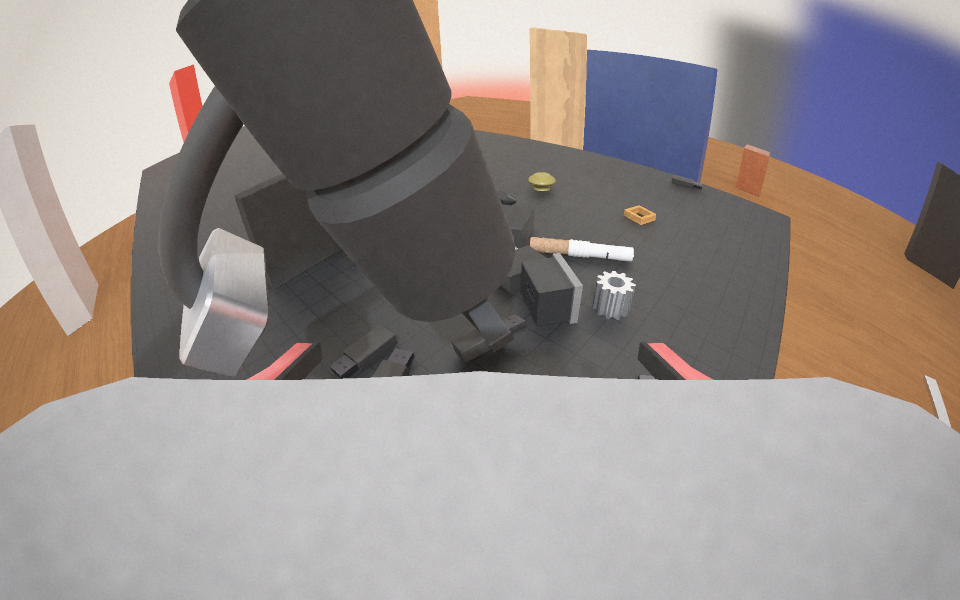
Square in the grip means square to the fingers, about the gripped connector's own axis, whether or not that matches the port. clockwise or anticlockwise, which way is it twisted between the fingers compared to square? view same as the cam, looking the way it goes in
anticlockwise

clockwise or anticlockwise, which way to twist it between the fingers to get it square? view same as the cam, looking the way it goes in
clockwise

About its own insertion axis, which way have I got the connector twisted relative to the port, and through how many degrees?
Counterclockwise, through 17 degrees.

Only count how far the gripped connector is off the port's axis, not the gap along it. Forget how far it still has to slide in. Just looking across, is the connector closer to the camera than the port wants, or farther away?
closer

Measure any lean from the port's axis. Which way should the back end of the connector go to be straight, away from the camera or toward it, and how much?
Away from the camera, 9 degrees.

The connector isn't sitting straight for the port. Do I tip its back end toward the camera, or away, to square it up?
Away

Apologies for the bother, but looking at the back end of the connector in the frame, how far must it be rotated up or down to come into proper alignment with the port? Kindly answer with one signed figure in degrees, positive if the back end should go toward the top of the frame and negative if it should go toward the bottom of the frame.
+16°

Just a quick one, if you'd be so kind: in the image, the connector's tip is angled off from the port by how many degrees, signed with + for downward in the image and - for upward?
-16°

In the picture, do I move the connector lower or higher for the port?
Move it higher in the picture.

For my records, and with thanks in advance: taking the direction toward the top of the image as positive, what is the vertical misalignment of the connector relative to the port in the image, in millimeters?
-15.7 mm
